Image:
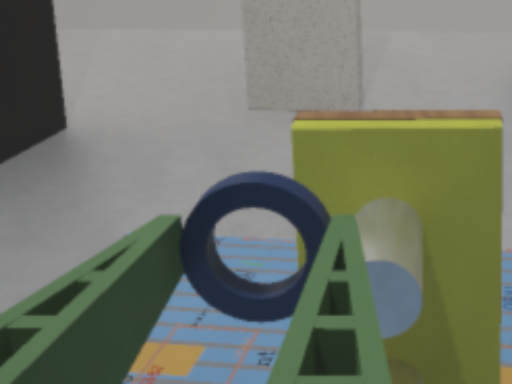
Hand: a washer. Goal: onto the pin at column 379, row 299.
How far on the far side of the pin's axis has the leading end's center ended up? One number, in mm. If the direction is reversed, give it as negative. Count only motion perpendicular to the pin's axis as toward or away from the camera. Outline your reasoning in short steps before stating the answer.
Leading end at (262, 239), pin at (379, 299)
Gap along the axis ≈ 8.5 mm
Pushed straight on, it lands at (272, 217)
Its miss has a component of 51.8 px towards the camera
Scale that way ≈ 5.39 px/mm
Offset = 51.8 / 5.39 = 9.6 mm
=> -9.6
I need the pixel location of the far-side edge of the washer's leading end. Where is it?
(246, 303)
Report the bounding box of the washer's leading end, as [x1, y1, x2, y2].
[188, 171, 336, 305]
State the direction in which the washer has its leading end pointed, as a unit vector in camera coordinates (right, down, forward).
[0.03, -0.25, 0.97]
